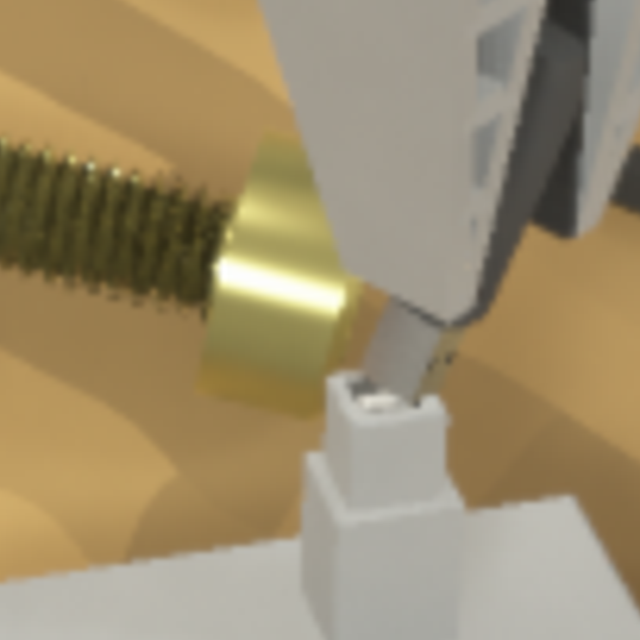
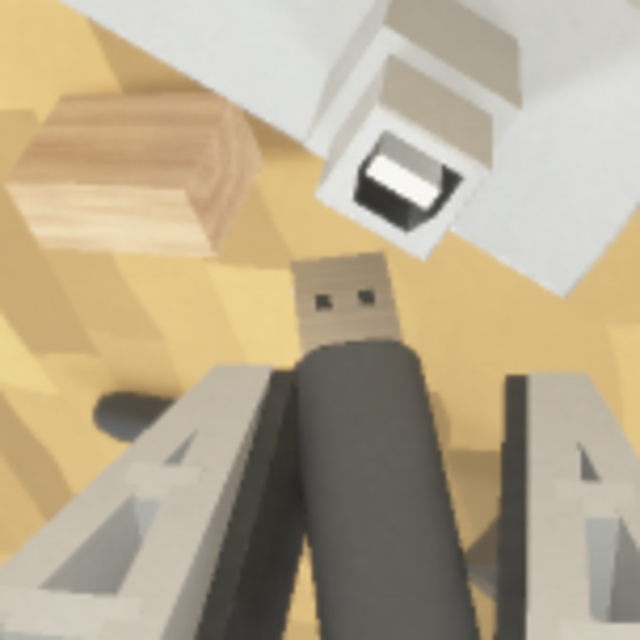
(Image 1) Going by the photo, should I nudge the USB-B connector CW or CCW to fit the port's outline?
Nudge it 34° CW.

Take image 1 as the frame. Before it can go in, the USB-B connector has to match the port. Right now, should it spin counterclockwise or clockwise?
clockwise

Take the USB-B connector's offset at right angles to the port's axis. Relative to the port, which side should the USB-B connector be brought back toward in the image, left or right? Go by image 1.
Left

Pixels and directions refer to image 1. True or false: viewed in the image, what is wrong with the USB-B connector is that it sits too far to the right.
True

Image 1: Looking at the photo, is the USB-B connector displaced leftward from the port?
No

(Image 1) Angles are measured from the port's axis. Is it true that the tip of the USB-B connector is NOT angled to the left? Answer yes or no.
no

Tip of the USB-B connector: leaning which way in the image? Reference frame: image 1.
Left

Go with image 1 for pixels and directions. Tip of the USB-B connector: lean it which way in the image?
Right

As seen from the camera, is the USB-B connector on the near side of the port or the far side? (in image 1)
near

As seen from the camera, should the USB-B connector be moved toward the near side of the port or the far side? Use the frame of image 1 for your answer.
far
